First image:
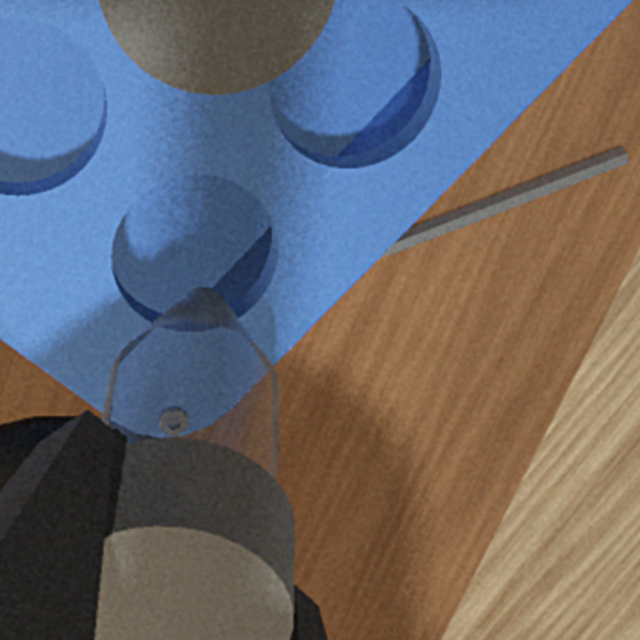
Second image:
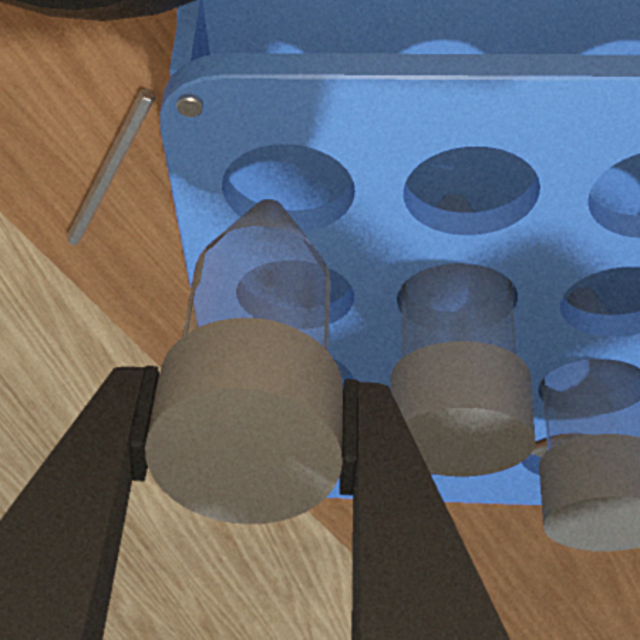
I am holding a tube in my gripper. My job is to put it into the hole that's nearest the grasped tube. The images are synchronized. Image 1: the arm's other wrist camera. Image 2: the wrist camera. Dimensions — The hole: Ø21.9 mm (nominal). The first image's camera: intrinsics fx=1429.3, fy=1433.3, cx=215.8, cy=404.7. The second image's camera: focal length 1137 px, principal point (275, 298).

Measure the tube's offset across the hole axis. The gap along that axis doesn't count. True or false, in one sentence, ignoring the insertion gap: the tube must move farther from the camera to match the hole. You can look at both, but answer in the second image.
True, it must move farther from the camera.

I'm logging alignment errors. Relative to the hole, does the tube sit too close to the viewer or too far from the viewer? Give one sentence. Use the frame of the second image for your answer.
It sits too close to the viewer.

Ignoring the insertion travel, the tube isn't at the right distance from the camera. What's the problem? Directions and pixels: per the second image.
It's too close to the camera.

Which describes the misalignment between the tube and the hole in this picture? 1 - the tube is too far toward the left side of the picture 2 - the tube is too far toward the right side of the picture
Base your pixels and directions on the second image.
1

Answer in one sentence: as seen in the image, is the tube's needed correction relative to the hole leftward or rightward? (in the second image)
Its needed correction is rightward.

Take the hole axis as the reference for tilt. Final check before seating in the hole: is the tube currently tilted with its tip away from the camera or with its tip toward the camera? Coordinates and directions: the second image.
It is tilted with its tip 15.5° away from the camera.

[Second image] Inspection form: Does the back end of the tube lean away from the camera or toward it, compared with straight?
The back end leans 15.5° toward the camera.

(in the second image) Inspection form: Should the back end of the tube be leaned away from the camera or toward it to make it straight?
The back end should be leaned 15.5° away from the camera.
